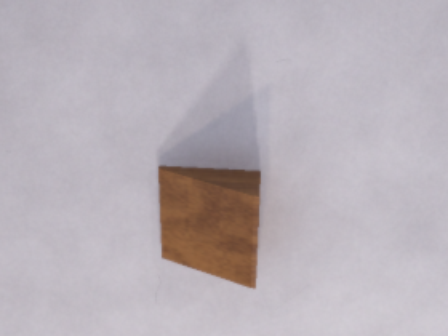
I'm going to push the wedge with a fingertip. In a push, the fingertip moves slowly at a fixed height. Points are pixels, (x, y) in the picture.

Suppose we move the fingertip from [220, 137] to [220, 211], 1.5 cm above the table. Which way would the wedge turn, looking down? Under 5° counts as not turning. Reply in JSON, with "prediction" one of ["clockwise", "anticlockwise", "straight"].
{"prediction": "straight"}

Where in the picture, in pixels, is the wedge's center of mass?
[221, 224]
